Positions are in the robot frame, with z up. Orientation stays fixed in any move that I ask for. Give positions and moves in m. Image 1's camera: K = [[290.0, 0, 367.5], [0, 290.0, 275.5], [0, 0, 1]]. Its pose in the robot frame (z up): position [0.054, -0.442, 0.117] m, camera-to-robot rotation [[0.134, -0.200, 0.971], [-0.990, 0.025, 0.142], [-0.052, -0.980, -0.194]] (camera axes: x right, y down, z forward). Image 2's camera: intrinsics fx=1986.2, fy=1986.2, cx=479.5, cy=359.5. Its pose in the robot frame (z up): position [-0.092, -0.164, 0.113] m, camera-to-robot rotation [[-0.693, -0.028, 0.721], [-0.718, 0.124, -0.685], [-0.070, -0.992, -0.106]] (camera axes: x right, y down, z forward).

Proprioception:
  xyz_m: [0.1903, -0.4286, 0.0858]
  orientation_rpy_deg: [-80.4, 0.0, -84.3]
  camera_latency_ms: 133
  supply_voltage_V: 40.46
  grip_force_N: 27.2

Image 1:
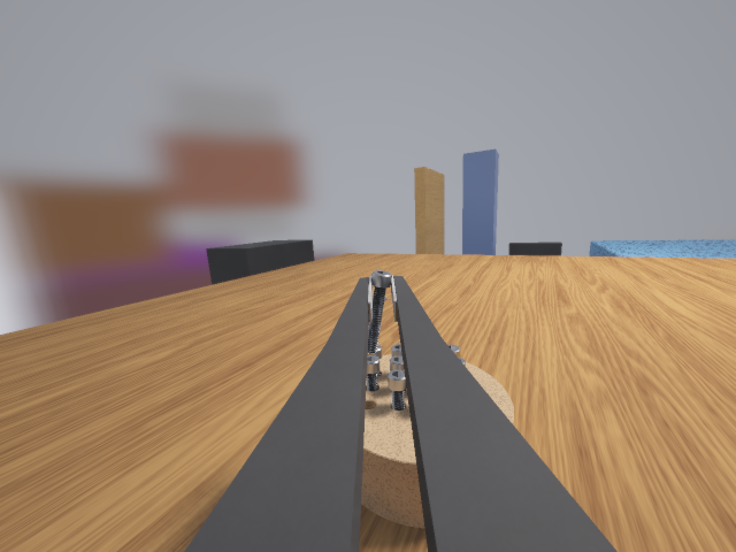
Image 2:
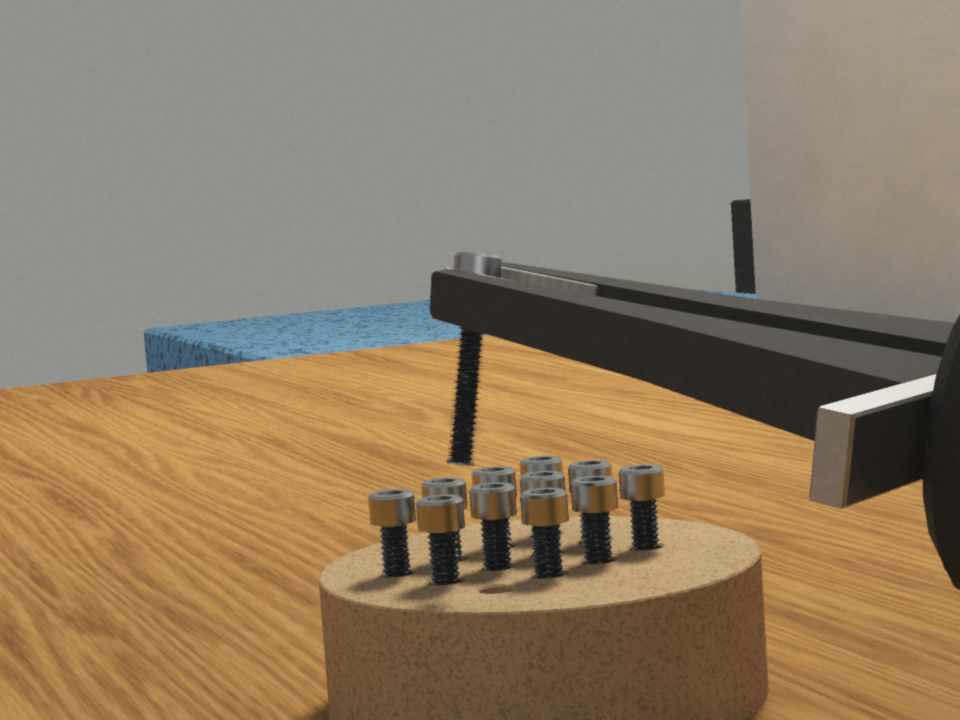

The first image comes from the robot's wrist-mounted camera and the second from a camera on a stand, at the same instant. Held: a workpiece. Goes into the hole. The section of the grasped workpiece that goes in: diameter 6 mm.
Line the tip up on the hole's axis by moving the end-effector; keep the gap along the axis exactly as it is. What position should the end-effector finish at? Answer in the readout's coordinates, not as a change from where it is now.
[0.1814, -0.4274, 0.0858]
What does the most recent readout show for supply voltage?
40.46 V
